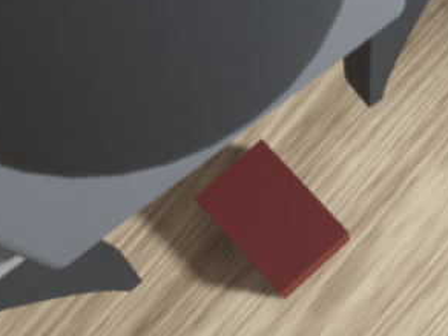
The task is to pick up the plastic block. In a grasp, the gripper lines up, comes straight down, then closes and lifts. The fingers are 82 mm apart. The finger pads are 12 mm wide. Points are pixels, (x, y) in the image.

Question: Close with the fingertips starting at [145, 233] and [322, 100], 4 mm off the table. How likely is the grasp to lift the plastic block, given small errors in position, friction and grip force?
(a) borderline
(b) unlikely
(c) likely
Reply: a
